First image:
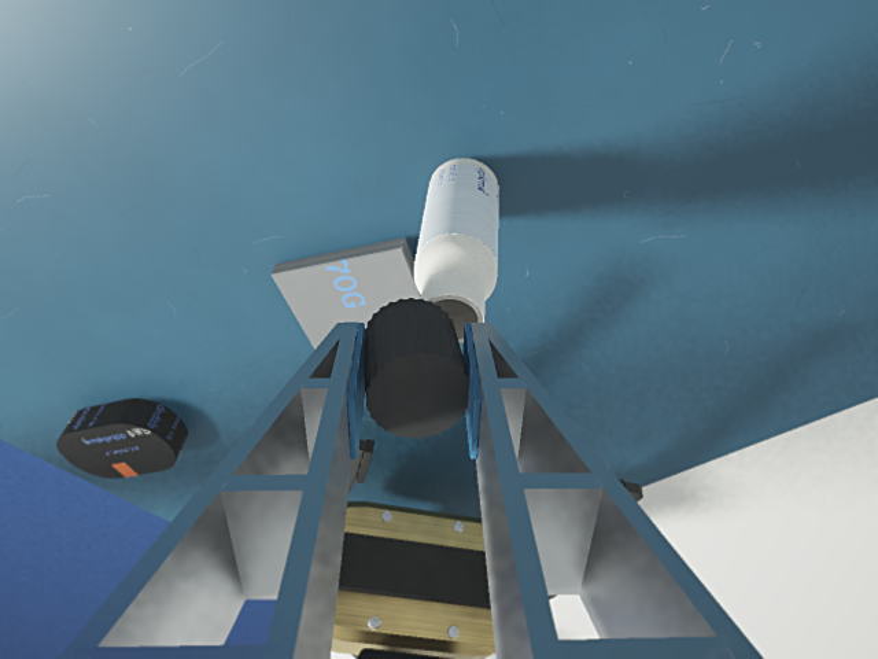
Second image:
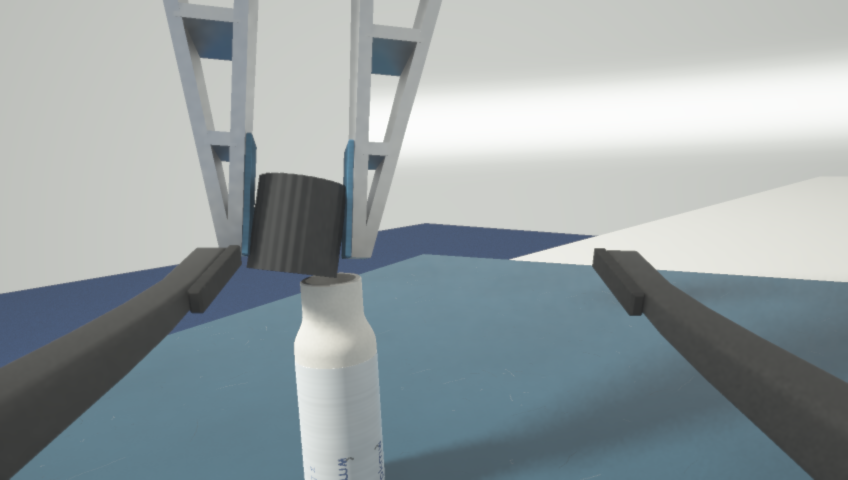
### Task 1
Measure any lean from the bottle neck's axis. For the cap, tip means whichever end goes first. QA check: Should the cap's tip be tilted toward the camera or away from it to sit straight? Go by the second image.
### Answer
The tip should be tilted 12° away from the camera.
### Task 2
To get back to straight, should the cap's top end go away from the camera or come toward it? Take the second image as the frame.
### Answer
Toward
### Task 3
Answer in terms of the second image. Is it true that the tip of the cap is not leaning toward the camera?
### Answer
No
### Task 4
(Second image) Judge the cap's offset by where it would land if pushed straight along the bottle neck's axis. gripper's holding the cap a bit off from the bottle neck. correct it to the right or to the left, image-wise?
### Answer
to the right
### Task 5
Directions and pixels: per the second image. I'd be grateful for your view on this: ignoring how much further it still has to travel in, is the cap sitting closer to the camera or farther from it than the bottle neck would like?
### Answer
closer
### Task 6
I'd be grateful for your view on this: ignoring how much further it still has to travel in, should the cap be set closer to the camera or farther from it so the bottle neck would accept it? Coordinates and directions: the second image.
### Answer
farther
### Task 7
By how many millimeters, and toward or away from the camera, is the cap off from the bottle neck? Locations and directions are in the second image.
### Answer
4 mm toward the camera.
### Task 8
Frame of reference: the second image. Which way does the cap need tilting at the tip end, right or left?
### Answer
Right
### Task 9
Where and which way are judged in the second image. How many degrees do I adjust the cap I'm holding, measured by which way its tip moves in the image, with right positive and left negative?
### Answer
12°
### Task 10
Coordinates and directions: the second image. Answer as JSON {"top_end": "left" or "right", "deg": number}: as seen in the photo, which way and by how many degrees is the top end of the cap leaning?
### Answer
{"top_end": "right", "deg": 12}
